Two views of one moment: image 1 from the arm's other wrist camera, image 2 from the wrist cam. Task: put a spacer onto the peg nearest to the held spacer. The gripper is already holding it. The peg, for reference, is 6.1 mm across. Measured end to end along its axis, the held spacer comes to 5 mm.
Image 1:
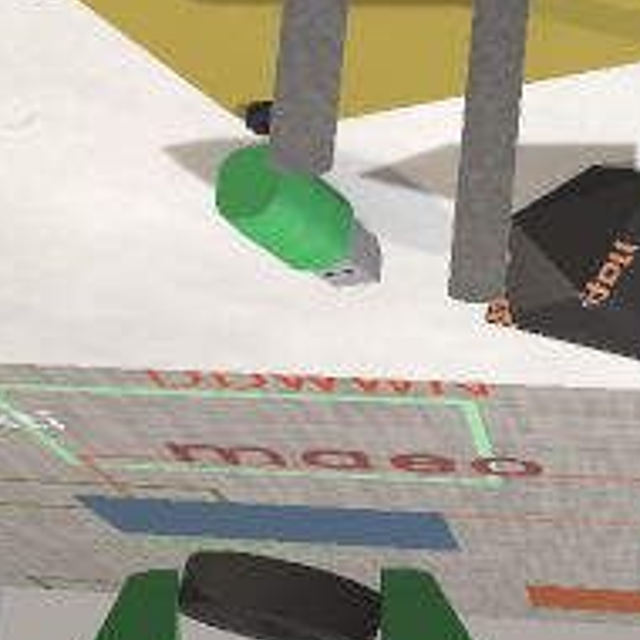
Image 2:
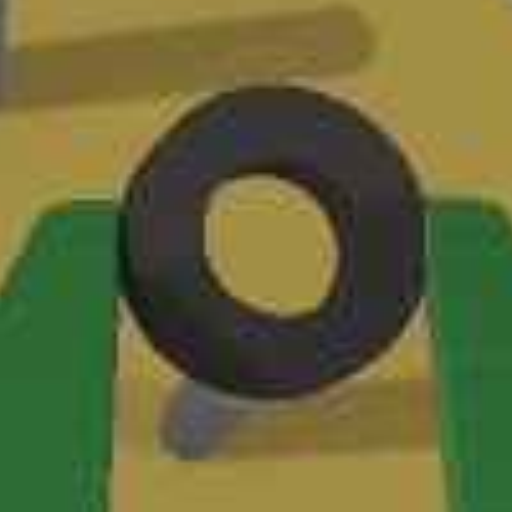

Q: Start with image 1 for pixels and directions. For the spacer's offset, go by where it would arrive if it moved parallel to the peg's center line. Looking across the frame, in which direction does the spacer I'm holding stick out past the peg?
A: To the right.

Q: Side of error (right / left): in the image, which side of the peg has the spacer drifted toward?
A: Right

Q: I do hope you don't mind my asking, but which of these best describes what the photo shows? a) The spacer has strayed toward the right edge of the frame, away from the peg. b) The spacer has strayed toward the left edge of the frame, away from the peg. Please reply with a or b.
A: a

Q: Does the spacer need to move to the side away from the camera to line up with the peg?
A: No

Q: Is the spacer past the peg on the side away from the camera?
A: Yes

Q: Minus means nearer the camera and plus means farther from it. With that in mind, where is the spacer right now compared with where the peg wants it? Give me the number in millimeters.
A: +1 mm

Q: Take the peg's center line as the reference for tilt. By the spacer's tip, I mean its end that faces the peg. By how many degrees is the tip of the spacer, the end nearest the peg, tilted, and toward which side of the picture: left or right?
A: 7° to the right
